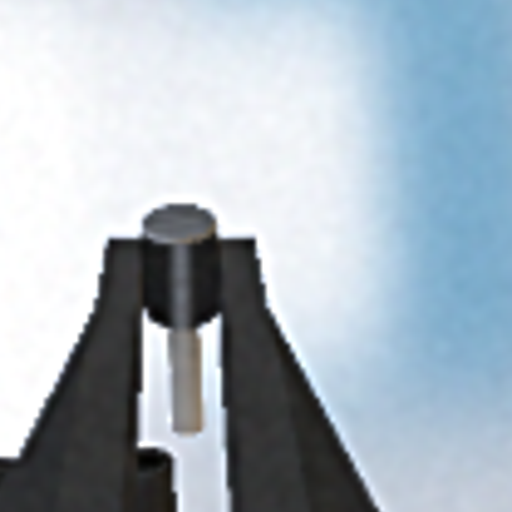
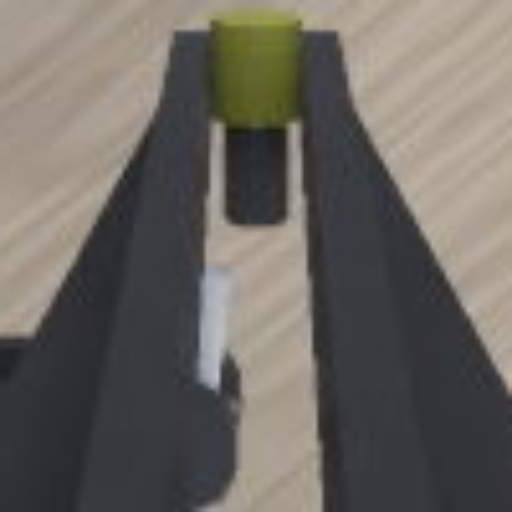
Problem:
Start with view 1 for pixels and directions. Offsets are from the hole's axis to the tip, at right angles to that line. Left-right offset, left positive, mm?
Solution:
-6 mm
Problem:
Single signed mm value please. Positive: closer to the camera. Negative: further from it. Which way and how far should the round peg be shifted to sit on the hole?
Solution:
-6
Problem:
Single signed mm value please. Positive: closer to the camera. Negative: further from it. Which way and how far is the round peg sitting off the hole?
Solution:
6
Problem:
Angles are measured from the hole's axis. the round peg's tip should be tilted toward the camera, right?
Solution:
yes
